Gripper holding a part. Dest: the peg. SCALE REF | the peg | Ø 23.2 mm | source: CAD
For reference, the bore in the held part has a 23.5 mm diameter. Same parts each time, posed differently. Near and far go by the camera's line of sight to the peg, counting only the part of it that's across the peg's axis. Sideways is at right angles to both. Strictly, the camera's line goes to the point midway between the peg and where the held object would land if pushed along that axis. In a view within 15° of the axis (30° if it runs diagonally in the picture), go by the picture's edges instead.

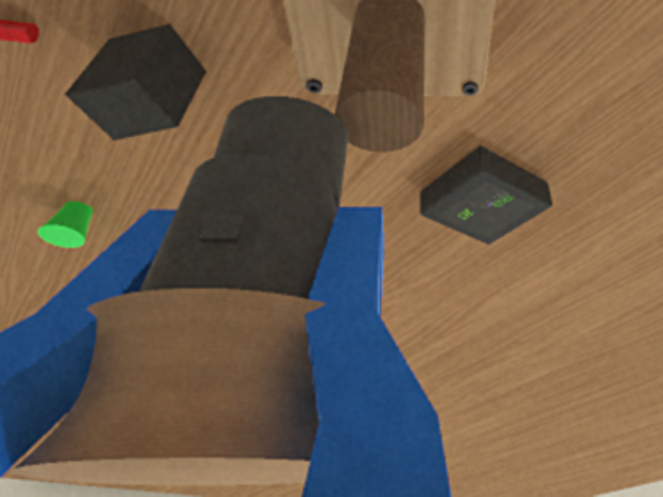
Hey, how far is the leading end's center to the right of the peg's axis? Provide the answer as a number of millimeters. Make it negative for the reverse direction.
-22.0
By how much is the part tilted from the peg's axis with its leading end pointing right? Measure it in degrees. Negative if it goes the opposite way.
-2
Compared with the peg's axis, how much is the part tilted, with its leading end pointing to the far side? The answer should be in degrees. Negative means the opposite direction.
-6
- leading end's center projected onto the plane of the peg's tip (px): (290, 127)
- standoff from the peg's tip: 1.9 mm

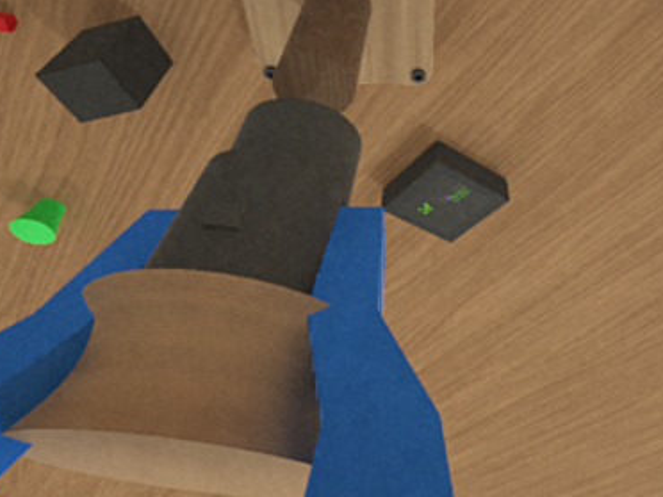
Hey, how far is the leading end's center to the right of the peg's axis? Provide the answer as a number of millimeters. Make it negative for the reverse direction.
1.2
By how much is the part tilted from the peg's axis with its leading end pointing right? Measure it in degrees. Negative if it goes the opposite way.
2
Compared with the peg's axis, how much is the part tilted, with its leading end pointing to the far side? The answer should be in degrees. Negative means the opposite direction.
-8
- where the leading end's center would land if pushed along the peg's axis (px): (315, 96)
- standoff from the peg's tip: 16.5 mm

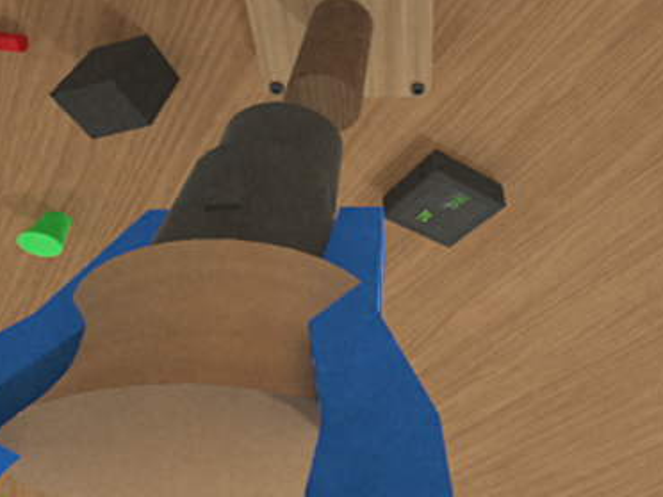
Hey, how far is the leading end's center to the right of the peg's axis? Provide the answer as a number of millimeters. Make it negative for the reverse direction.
-7.1
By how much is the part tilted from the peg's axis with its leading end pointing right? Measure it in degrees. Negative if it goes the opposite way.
-2
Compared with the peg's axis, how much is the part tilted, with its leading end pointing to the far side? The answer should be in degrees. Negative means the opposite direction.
1
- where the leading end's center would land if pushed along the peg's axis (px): (298, 98)
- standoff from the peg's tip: 19.5 mm

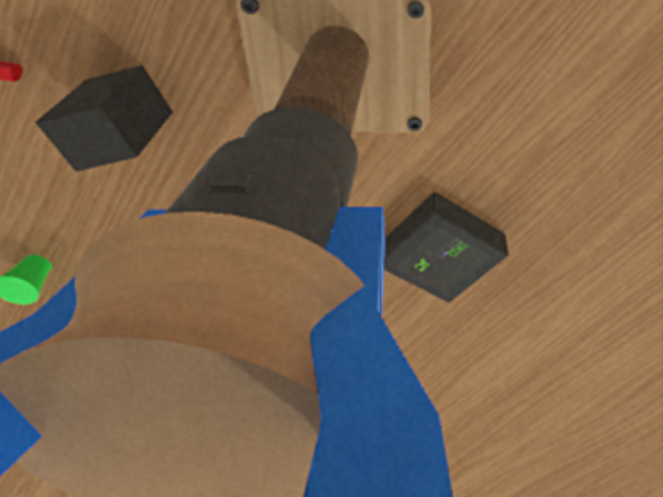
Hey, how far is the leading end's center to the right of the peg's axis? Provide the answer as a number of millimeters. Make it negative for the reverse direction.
0.0
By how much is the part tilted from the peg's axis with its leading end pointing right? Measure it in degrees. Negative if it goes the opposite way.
2
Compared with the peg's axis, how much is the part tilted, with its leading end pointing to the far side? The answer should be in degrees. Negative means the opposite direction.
-1
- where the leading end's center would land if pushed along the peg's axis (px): (310, 130)
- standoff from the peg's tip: 10.6 mm
